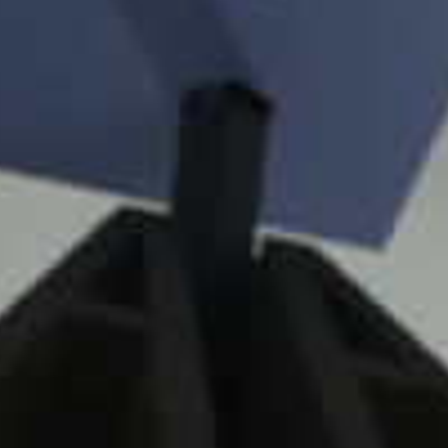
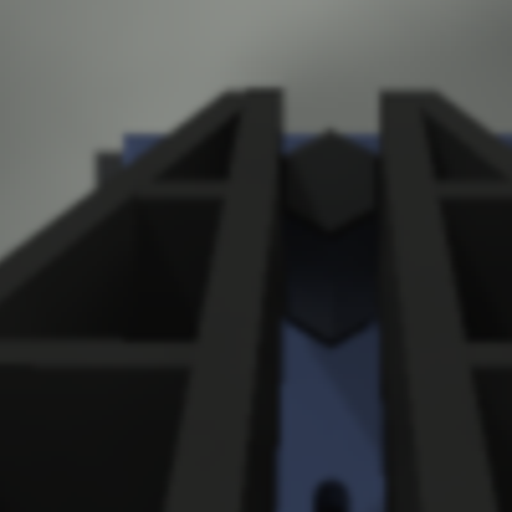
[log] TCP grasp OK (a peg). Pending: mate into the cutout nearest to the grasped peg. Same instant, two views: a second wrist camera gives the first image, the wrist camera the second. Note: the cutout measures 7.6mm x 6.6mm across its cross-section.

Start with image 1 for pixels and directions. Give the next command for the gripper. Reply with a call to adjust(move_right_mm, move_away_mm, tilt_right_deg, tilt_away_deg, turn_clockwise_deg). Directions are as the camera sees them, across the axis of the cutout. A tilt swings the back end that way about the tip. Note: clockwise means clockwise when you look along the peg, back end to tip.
adjust(0.1, 0.0, 0, 0, 0)
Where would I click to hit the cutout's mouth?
(226, 112)
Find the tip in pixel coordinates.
(223, 125)
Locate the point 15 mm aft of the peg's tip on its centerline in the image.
(204, 285)
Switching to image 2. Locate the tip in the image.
(332, 294)
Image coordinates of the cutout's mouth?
(331, 298)
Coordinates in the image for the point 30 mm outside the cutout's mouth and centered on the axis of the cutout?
(332, 198)
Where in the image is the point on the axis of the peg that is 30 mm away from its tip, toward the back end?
(330, 194)
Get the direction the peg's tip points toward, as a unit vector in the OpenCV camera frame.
[0.01, 0.22, 0.98]
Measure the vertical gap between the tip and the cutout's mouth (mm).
1.3 mm
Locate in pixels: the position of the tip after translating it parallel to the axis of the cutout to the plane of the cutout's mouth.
(332, 298)
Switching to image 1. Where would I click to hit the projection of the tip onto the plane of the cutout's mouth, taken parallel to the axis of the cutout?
(225, 112)
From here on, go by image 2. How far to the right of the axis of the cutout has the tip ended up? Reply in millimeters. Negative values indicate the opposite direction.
0.1
